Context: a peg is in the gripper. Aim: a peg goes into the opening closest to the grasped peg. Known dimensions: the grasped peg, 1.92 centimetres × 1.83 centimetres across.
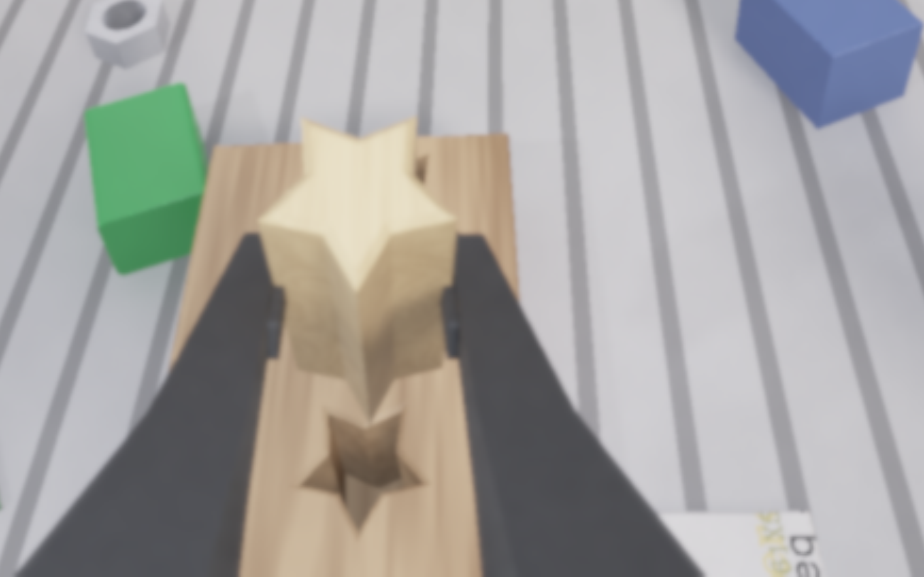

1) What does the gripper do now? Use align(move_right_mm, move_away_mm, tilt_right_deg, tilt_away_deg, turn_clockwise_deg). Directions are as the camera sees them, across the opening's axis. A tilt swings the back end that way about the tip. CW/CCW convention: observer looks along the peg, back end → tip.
align(-5.2, 6.7, -2, 14, 1)
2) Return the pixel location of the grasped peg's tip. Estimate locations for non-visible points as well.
(370,347)
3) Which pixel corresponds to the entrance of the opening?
(361,461)
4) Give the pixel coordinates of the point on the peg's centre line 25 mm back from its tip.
(365,280)
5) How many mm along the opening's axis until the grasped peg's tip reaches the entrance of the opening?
43.3 mm
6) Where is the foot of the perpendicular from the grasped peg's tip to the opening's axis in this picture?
(323,314)
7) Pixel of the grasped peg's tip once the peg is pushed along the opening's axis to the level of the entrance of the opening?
(402,492)
